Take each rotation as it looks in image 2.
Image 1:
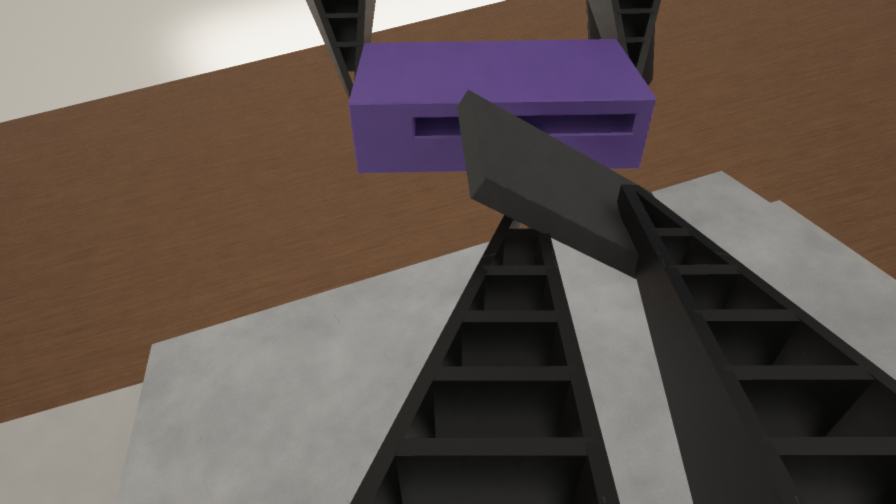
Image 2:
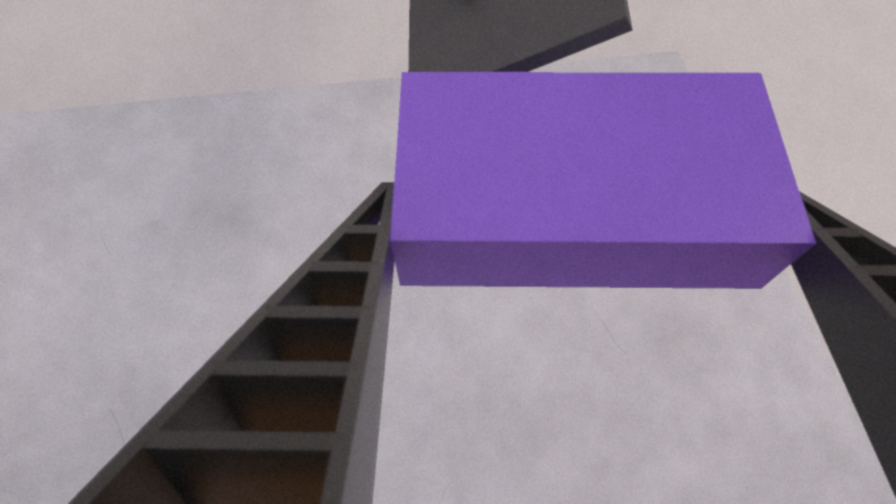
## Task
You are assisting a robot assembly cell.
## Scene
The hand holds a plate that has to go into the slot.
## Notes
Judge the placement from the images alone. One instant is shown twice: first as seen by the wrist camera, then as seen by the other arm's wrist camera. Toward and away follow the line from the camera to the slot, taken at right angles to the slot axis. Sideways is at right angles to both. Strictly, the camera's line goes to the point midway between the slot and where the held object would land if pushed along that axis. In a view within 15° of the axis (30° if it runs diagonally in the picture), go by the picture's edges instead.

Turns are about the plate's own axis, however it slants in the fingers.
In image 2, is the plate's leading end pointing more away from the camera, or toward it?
Toward

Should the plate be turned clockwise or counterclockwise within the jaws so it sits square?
Clockwise

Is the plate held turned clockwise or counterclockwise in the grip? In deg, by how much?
Counterclockwise, 31°
